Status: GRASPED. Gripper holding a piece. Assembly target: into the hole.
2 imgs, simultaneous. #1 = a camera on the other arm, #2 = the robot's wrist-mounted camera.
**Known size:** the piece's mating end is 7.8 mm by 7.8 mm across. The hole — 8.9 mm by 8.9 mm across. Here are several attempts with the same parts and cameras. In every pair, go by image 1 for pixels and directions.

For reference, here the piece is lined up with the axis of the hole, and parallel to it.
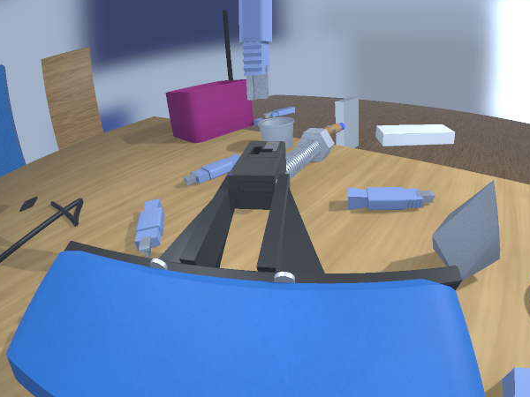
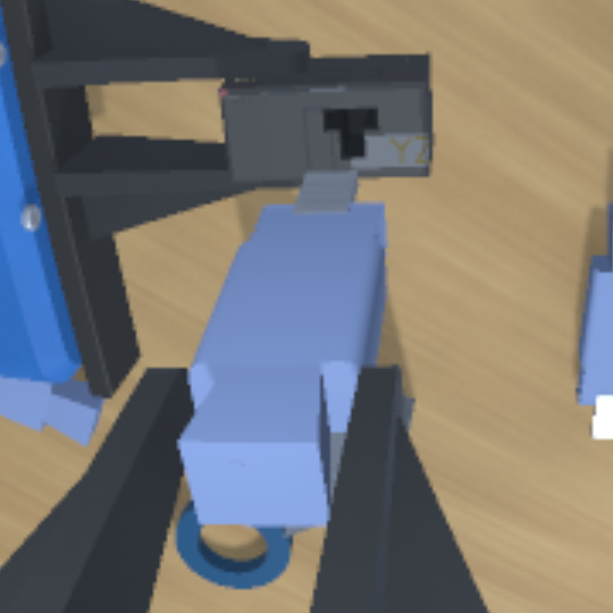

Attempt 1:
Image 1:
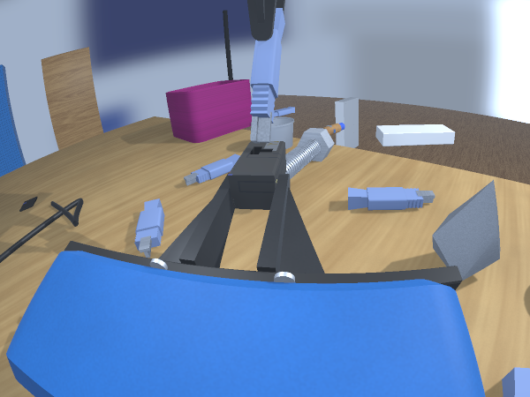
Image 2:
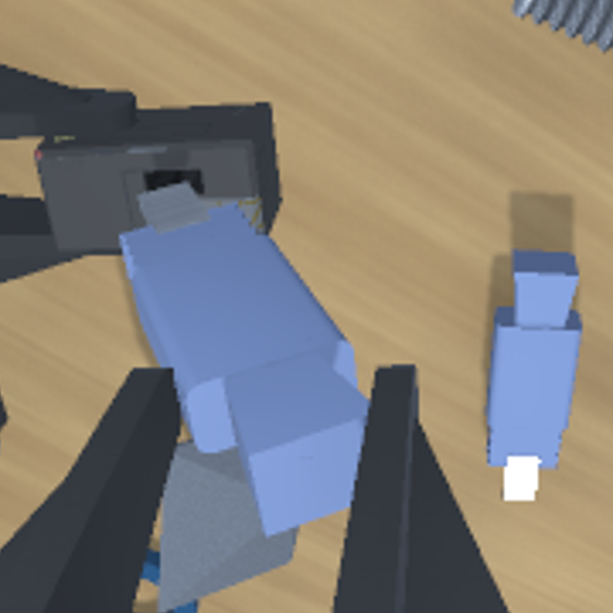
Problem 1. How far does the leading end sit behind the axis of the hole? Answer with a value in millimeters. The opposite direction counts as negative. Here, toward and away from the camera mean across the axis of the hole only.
-0.4

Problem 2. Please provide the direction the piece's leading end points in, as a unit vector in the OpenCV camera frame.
[-0.04, 1.00, -0.07]

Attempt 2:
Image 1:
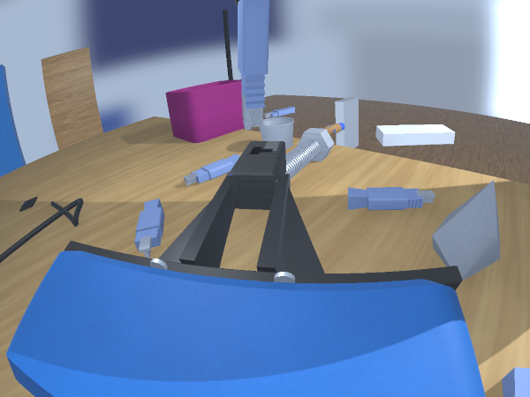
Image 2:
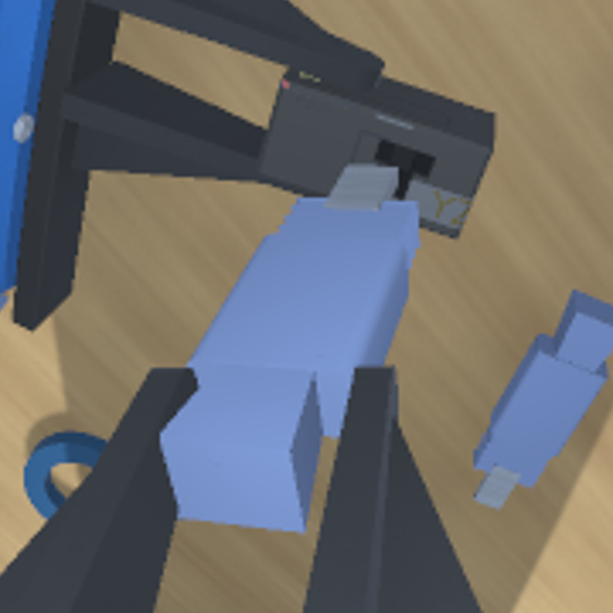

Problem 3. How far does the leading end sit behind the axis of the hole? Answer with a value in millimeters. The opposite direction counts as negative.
-2.7

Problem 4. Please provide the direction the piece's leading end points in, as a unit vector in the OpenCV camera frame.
[-0.06, 0.86, 0.50]

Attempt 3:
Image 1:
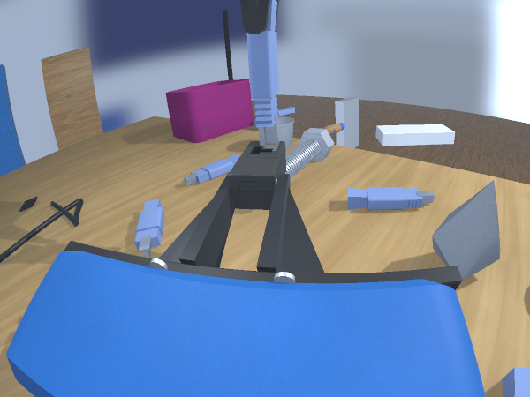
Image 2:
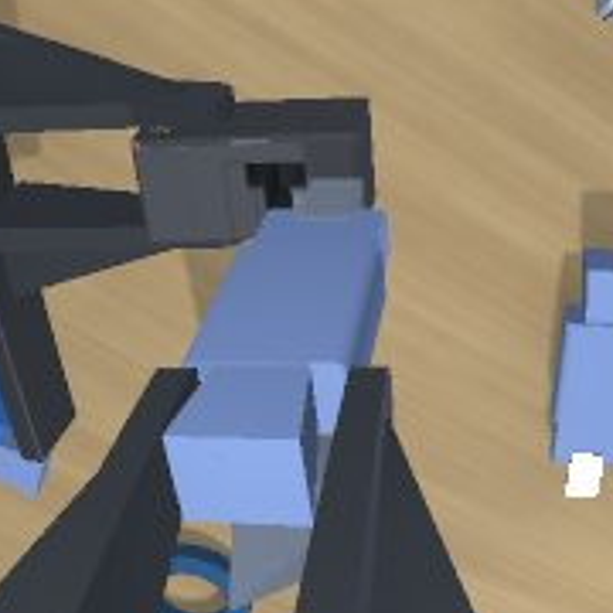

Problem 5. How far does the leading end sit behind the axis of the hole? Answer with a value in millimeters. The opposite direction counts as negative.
+9.0

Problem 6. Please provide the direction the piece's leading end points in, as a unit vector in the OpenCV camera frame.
[0.01, 0.89, 0.45]
